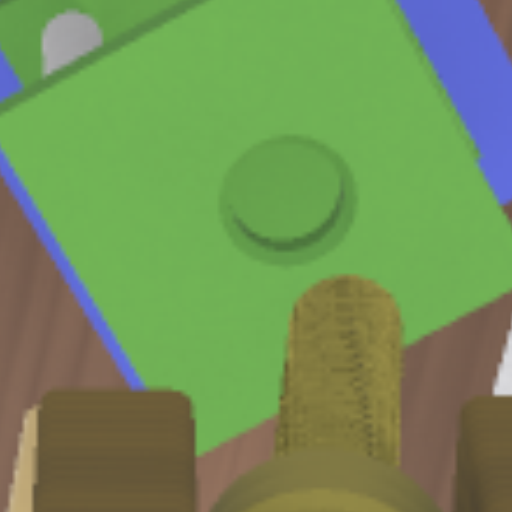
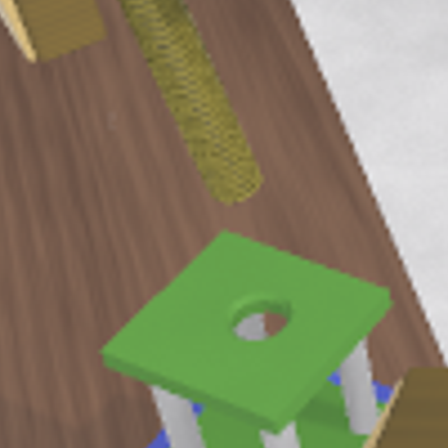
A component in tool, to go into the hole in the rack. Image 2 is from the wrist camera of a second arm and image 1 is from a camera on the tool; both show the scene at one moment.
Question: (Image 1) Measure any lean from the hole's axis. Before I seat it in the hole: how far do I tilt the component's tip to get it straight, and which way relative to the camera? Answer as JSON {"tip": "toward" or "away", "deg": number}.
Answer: {"tip": "toward", "deg": 3.4}
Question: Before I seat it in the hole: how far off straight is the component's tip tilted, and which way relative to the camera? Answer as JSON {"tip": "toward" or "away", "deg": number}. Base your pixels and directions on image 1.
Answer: {"tip": "away", "deg": 3.4}
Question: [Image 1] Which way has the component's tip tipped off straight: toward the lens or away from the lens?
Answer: Away from the lens, by 3.4°.
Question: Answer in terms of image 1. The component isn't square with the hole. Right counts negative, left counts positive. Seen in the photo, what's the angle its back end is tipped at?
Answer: 7.3°
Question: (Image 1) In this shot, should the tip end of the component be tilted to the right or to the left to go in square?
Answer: It should be tilted to the left.
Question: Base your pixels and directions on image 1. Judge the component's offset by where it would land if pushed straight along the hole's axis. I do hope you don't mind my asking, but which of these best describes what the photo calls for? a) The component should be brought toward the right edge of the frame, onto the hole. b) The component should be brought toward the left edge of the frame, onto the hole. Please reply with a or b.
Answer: b
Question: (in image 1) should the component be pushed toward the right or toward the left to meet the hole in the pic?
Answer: toward the left
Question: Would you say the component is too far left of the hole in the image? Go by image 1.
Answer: No
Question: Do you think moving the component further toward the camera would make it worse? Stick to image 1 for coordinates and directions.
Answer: No
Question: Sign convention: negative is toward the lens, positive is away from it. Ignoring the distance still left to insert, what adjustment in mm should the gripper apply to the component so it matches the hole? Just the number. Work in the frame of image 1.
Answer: -1
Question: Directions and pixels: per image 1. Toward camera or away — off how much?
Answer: 1 mm away from the camera.
